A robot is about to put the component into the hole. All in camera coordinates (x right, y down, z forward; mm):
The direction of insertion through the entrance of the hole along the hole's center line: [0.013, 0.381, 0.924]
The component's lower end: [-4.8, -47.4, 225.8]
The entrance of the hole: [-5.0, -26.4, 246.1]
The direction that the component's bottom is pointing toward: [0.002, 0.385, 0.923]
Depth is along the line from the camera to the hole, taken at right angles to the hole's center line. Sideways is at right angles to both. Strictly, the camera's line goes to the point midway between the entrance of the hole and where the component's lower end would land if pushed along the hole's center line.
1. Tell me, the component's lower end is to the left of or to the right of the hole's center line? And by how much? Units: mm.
Right, 1.3 mm
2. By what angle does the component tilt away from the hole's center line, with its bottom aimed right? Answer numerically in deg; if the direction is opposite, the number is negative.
-1
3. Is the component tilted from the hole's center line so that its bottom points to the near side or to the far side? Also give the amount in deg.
0°
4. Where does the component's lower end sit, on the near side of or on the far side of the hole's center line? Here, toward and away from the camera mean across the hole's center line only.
Far side
